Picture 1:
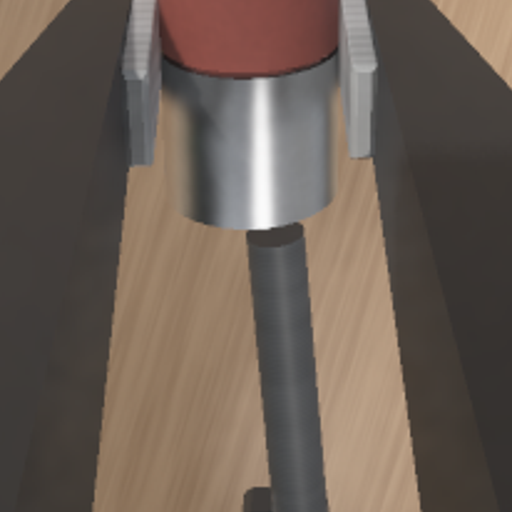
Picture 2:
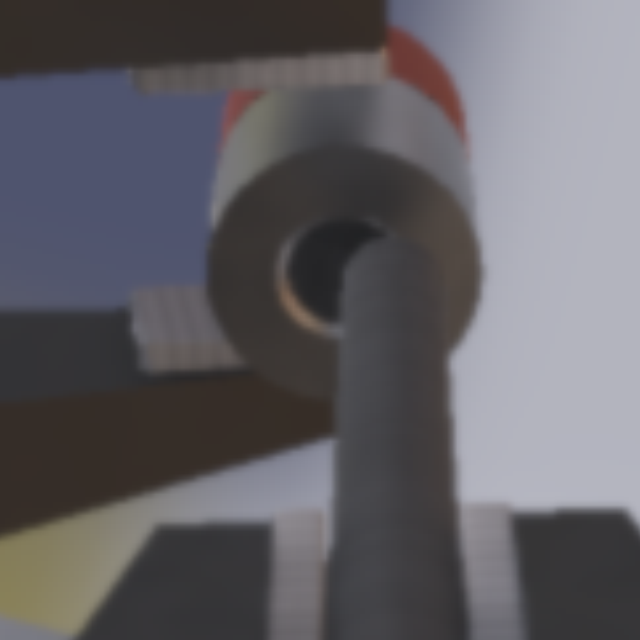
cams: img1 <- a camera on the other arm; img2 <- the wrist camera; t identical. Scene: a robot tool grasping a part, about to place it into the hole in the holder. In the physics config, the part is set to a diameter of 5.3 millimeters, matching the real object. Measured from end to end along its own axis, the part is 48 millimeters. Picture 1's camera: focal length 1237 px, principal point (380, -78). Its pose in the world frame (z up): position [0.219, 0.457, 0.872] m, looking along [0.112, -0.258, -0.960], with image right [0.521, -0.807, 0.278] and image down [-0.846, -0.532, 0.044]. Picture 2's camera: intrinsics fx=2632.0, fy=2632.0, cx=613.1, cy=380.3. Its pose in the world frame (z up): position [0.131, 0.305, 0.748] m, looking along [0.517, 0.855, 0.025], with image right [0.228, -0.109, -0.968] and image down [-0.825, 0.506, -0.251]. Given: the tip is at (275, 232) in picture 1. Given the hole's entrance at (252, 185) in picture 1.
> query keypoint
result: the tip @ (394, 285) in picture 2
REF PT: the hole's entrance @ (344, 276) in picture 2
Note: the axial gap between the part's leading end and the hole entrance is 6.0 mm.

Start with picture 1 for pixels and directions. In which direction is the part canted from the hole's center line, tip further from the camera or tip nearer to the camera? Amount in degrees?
Further, 1°

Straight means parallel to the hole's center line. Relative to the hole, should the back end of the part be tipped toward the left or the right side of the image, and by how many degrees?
Toward the left side, 4 degrees

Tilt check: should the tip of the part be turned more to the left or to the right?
right

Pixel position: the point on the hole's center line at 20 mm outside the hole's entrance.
(255, 385)

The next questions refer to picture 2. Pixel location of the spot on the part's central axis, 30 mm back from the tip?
(395, 518)

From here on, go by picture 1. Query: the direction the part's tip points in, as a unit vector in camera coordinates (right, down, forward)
[-0.06, -0.96, -0.26]

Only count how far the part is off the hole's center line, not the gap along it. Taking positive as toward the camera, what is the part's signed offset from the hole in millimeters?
-2.5 mm

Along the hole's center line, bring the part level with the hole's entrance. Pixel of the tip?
(274, 171)

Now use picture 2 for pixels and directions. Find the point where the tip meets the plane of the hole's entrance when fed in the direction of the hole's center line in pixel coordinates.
(392, 242)

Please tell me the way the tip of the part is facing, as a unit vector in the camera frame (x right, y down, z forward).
[-0.08, -0.35, 0.93]

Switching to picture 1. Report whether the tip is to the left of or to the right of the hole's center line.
Right

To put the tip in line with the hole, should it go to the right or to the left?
Left

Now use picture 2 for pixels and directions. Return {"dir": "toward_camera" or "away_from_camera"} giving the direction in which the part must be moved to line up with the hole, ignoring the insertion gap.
{"dir": "away_from_camera"}

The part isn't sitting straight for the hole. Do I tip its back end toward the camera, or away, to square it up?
Away
